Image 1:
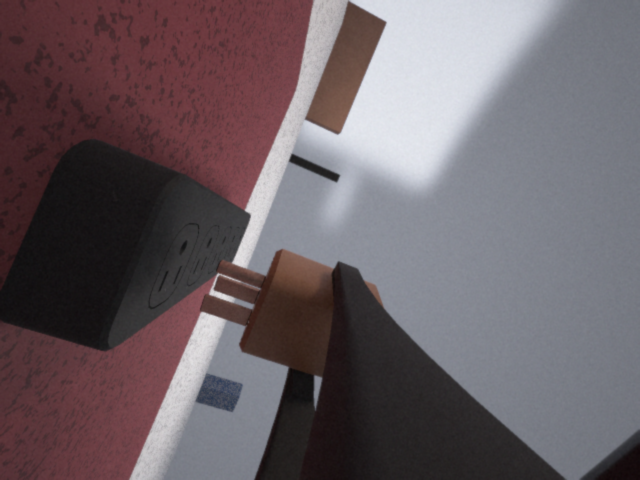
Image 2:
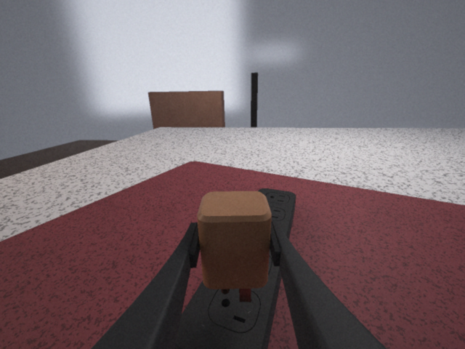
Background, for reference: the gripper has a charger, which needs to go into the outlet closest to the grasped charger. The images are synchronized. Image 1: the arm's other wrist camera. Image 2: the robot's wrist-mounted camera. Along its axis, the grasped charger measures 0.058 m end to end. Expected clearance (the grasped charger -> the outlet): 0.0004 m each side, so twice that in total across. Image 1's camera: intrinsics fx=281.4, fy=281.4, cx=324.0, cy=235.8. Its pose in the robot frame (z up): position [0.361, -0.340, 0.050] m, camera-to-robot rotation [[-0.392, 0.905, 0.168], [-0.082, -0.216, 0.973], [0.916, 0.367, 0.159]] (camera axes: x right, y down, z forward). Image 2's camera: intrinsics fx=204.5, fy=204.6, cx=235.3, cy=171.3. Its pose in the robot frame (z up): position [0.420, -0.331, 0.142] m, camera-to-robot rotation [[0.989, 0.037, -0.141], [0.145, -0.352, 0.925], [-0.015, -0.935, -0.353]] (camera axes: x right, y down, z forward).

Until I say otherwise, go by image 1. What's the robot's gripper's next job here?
Twist the charger 21° clockwise, as seen from its tail end. Move the charger 0.0009 m up in the image. Then push it straight in.

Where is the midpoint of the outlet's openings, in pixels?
[176, 263]

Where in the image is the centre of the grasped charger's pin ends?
[213, 279]

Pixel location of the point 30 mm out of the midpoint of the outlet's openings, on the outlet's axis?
[261, 293]

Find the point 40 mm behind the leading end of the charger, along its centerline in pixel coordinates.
[320, 317]

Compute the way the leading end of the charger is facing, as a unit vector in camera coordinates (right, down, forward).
[-0.91, -0.37, -0.16]

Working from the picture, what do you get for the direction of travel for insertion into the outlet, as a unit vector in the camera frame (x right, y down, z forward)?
[-0.92, -0.37, -0.16]

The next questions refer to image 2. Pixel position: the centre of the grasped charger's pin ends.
[235, 290]

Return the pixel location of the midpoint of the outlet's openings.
[234, 306]

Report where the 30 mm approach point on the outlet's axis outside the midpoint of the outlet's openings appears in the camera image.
[233, 267]

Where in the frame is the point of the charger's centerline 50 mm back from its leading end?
[234, 216]

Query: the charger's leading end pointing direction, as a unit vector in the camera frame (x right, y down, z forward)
[0.01, 0.93, 0.36]

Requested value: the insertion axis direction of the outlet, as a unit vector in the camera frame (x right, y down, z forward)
[0.02, 0.94, 0.35]

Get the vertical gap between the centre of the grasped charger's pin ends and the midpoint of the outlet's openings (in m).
0.0131 m

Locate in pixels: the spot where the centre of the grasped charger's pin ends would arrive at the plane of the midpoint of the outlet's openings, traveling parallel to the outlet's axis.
[235, 306]

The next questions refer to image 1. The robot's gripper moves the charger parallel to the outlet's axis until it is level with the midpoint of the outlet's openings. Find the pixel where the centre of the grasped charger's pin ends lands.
[175, 266]
